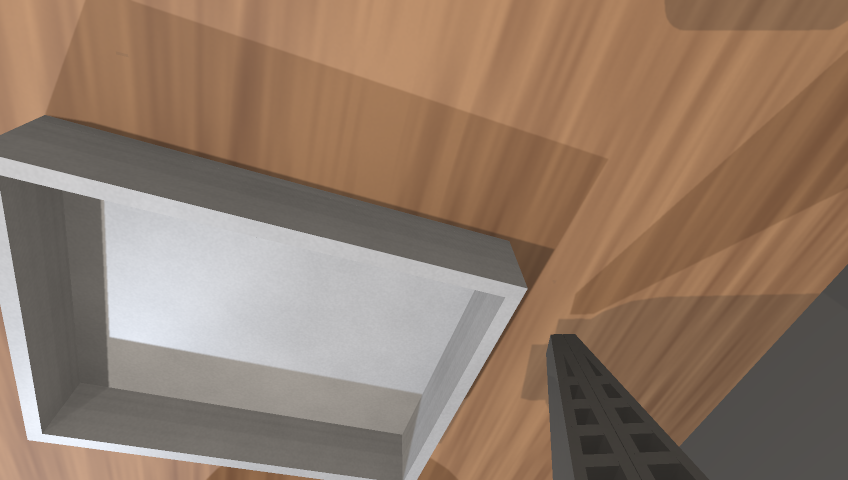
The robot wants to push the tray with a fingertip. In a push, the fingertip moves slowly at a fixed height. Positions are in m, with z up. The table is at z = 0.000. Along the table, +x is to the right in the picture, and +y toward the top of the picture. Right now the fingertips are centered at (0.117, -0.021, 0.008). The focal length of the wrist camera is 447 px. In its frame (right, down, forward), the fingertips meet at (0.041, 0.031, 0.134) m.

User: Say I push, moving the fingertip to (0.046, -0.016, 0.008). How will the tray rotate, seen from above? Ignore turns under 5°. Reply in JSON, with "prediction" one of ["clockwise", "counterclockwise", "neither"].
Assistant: {"prediction": "neither"}

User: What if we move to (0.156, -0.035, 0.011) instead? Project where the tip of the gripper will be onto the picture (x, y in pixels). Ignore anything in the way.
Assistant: (679, 378)
